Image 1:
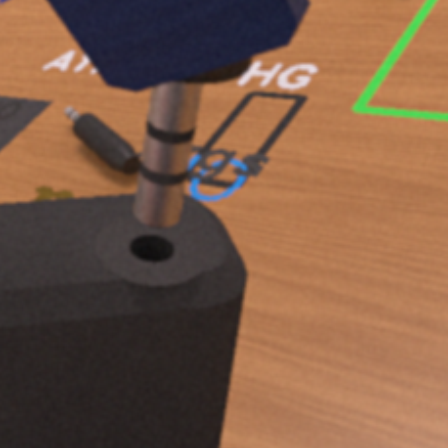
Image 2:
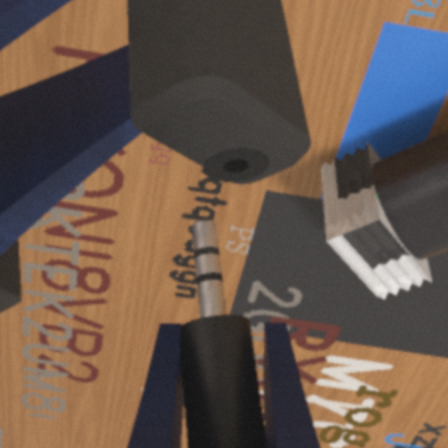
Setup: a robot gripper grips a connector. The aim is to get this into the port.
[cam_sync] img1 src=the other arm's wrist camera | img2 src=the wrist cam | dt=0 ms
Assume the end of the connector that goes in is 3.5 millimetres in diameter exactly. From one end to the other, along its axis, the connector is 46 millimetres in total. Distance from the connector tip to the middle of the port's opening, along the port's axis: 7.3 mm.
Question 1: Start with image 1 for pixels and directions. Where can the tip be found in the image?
(155, 218)
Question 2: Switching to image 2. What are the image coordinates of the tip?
(203, 222)
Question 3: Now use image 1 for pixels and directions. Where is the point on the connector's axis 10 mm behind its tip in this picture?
(174, 103)
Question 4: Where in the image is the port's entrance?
(151, 248)
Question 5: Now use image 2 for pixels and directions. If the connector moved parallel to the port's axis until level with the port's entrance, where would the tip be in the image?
(199, 175)
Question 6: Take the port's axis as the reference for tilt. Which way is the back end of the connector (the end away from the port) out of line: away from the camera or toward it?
Away from the camera
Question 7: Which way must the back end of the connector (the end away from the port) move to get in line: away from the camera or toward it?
Toward it
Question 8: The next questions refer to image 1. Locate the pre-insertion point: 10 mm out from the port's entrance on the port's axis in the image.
(161, 148)
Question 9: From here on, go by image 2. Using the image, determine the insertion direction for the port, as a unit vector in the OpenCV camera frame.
[-0.10, -0.78, 0.61]
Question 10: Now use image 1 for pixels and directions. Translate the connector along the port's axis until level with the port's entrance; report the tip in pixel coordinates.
(148, 293)
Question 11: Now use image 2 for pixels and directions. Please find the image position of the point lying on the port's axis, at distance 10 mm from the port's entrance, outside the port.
(244, 230)
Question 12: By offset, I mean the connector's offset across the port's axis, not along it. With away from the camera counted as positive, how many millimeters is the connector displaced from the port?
1.7 mm
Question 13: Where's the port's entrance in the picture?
(236, 165)
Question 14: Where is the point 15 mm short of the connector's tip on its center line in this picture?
(215, 333)
